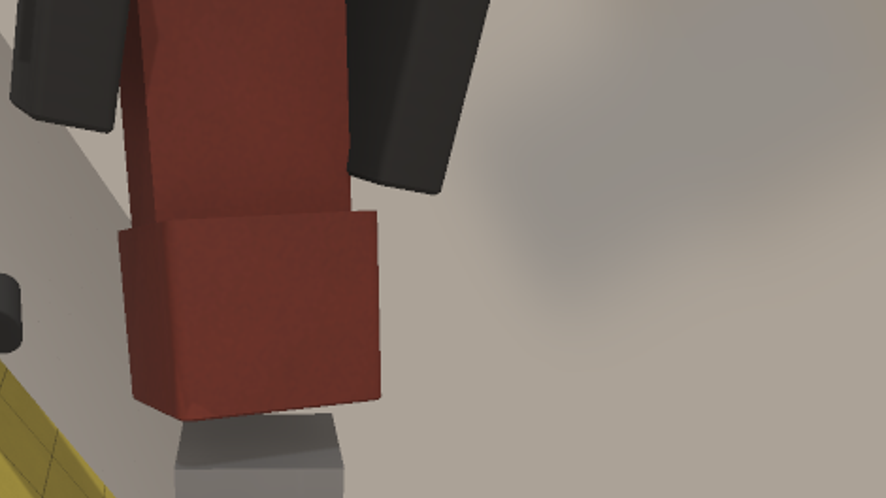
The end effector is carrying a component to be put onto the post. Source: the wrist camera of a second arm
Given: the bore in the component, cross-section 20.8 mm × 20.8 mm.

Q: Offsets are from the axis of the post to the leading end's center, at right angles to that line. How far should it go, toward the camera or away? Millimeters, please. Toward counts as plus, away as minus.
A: +2.0 mm
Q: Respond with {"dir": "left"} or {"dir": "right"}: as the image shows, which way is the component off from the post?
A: {"dir": "left"}
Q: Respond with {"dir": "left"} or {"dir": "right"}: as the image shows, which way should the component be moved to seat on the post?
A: {"dir": "right"}
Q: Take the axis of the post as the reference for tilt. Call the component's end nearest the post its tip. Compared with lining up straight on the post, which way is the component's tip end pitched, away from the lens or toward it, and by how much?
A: Toward the lens, 10°
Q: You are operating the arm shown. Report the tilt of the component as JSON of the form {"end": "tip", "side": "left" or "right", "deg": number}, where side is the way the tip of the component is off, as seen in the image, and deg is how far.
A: {"end": "tip", "side": "right", "deg": 3}
